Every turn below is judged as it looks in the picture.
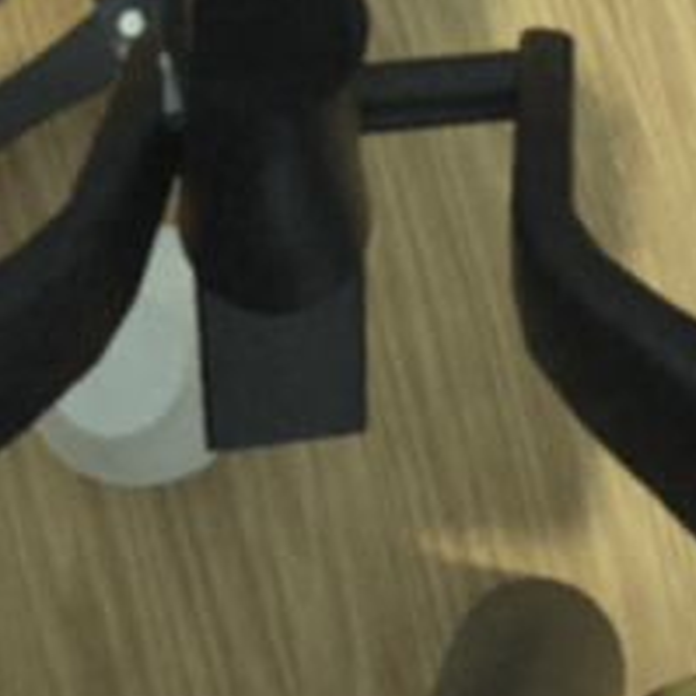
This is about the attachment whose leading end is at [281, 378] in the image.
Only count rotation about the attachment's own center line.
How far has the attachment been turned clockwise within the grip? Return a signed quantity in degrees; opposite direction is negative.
-12.5
